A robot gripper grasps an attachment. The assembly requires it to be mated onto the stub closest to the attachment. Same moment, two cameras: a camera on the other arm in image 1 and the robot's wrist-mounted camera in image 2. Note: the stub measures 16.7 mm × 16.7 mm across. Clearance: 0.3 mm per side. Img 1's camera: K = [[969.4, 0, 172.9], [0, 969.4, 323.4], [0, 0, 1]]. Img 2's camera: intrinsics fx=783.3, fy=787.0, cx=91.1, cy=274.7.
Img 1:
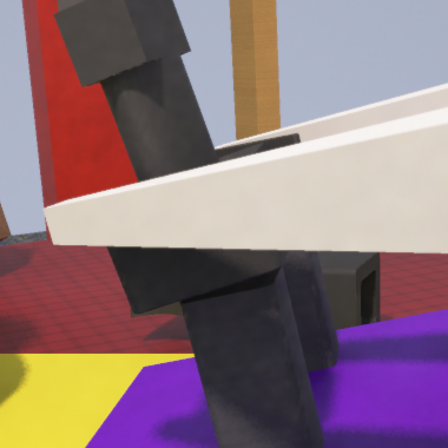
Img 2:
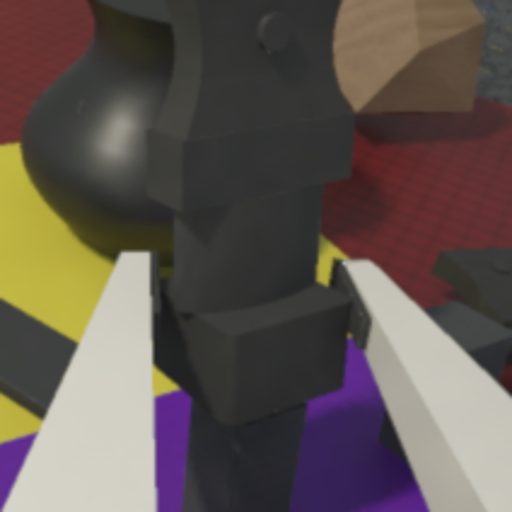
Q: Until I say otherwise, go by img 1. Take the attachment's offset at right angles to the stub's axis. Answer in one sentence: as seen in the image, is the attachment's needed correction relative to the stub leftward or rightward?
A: Its needed correction is rightward.
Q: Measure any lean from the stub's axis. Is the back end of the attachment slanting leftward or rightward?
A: It slants leftward.
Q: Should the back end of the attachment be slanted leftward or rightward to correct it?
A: It should be slanted rightward.
